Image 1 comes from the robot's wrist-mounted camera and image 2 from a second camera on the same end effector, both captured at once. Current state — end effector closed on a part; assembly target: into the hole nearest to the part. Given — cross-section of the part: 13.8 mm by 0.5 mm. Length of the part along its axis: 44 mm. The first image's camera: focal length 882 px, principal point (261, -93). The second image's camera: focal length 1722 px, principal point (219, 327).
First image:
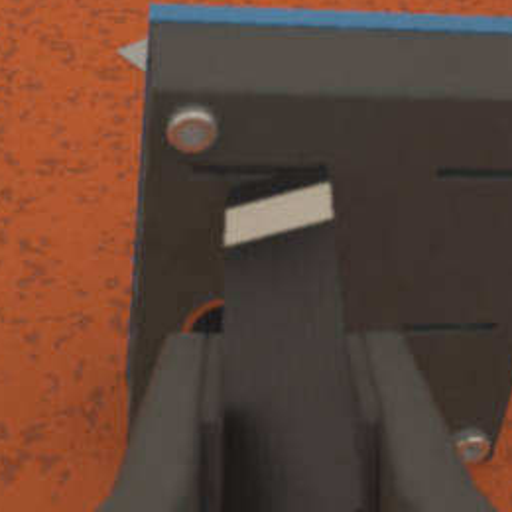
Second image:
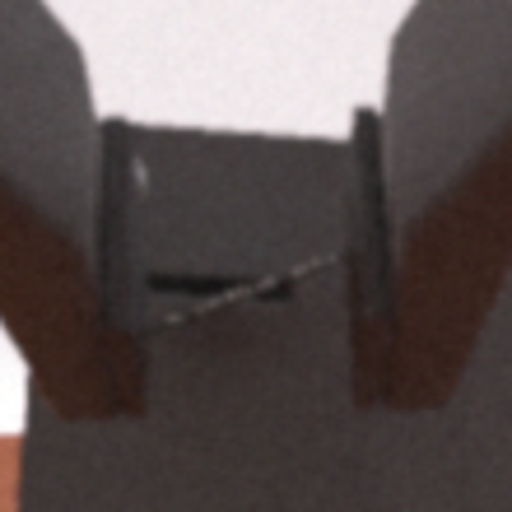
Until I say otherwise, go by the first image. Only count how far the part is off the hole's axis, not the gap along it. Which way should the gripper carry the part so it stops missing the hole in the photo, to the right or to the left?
It should carry it to the left.
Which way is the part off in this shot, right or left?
It's off to the right.
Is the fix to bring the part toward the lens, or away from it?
Toward the lens, 1.0 mm.
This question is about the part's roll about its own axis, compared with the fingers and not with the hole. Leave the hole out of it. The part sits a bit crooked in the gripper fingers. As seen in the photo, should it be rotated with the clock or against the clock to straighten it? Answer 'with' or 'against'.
with
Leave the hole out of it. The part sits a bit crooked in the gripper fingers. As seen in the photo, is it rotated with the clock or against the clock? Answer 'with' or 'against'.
against
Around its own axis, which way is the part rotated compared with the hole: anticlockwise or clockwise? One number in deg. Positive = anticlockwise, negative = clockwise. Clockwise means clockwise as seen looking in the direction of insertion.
25
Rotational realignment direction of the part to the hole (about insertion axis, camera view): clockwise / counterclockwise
clockwise
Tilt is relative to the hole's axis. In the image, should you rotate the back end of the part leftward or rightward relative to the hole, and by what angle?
Rightward, 6°
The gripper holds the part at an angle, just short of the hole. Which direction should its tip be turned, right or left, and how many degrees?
Left, 6 degrees
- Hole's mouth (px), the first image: (248, 171)
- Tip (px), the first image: (277, 176)
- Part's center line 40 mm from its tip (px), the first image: (287, 475)
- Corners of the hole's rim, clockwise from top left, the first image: (192, 166), (303, 167), (302, 177), (191, 176)
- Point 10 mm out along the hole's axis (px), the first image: (255, 226)
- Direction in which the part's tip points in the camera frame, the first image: [-0.01, -0.41, 0.91]
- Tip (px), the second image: (247, 292)
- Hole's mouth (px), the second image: (199, 287)
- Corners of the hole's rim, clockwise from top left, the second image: (107, 271), (292, 284), (291, 303), (106, 291)
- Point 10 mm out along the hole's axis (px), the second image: (208, 286)
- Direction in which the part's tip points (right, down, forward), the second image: [0.02, -0.03, 1.00]
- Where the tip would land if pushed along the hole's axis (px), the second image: (246, 292)
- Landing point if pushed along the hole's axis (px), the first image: (276, 173)
